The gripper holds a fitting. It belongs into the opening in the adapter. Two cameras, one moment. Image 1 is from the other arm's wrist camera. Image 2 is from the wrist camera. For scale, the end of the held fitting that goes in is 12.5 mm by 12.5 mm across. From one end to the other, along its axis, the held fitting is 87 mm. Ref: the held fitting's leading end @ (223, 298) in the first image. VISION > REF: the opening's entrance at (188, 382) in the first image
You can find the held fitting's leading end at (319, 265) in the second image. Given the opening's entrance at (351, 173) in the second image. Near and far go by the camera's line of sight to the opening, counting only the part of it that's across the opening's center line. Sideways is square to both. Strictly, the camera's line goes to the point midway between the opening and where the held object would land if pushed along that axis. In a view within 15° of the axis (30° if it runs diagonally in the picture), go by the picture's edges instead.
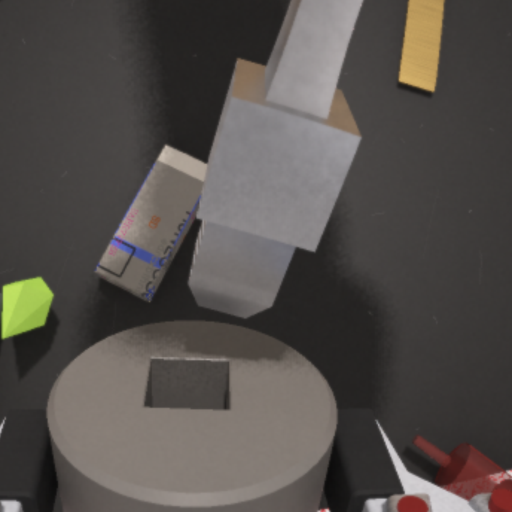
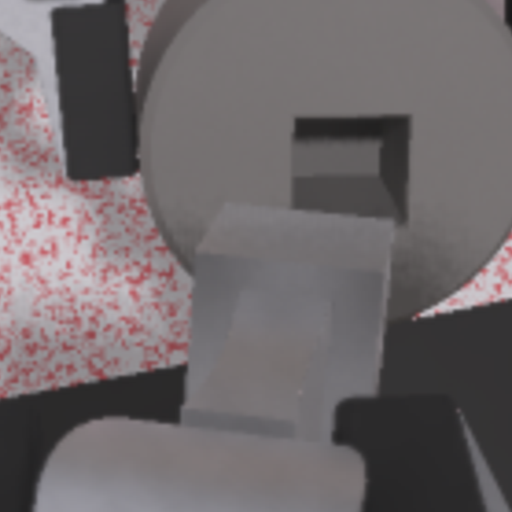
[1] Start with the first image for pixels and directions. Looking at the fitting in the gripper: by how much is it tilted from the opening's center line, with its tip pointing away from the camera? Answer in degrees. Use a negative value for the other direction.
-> 6
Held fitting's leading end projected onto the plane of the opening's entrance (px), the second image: (305, 223)

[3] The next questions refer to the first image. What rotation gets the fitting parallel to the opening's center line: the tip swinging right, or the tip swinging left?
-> Right
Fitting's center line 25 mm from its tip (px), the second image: (292, 344)
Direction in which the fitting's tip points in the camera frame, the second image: [0.23, -0.26, 0.94]
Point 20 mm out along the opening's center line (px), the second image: (382, 241)

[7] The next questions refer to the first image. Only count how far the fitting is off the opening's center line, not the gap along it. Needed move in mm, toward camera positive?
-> 6 mm

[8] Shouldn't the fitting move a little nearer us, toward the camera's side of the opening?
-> Yes
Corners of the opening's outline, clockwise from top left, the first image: (151, 357), (228, 359), (230, 409), (143, 406)
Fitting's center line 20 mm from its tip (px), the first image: (262, 185)
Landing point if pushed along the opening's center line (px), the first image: (220, 362)
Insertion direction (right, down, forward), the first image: [0.00, 0.83, 0.55]
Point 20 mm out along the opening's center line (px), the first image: (190, 268)
